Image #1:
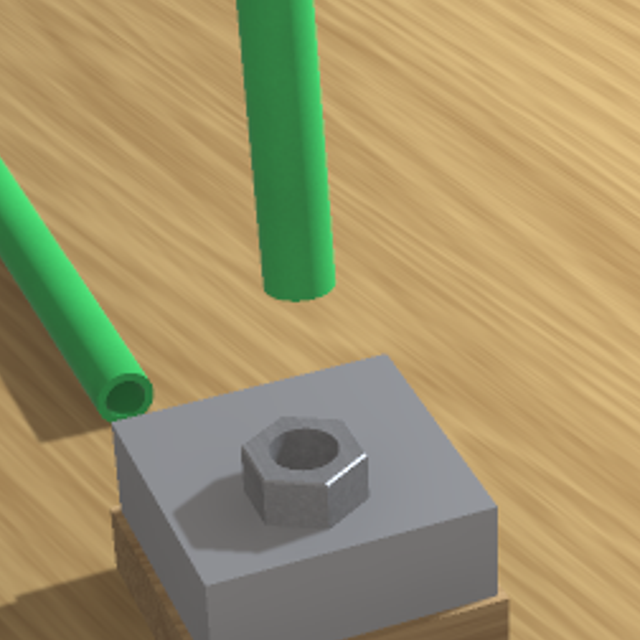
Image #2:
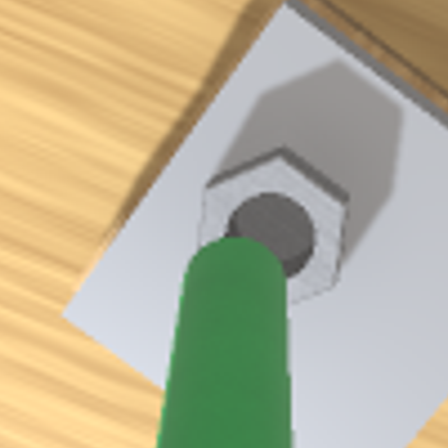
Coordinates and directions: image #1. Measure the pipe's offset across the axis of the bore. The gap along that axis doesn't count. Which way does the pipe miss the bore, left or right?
right

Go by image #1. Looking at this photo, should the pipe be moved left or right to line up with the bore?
It should be moved left.

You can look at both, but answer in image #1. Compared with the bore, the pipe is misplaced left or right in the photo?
Right

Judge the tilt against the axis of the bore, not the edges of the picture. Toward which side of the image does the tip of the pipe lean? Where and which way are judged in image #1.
Right

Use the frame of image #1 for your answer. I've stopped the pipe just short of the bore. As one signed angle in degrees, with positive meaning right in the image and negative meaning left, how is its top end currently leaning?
-2°

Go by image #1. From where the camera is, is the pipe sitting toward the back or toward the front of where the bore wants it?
front

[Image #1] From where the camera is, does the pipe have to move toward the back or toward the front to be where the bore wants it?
back

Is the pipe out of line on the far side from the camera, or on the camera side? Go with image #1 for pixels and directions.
On the camera side, 1.5 mm.

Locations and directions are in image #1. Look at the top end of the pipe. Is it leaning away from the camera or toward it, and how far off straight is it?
Away from the camera, 5 degrees

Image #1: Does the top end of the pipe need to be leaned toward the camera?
Yes

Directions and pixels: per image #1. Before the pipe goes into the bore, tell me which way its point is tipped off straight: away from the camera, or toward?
Toward
